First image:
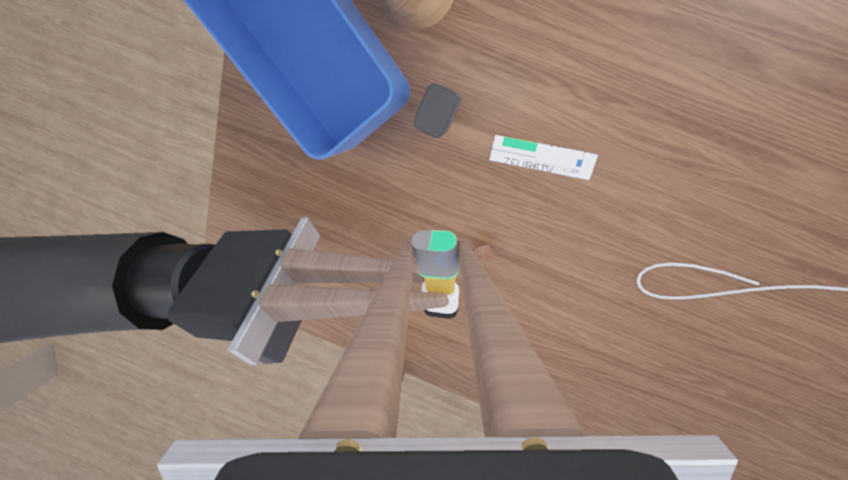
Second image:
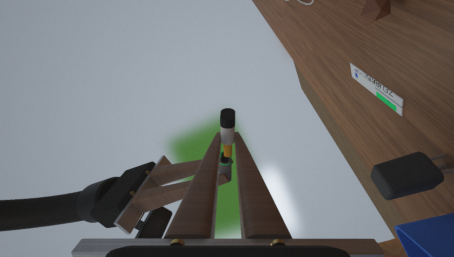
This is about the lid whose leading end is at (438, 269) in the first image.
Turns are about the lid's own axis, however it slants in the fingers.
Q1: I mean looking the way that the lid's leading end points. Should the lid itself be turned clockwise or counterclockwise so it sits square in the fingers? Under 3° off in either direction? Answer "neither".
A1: Counterclockwise
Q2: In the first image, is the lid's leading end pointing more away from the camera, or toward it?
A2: Away
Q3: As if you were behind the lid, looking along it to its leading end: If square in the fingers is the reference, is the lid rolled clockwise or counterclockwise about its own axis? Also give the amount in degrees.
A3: Clockwise, 10°
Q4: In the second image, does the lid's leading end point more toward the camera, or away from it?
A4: Toward
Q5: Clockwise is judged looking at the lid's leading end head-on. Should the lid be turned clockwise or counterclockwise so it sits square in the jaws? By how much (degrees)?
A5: Clockwise, 10°
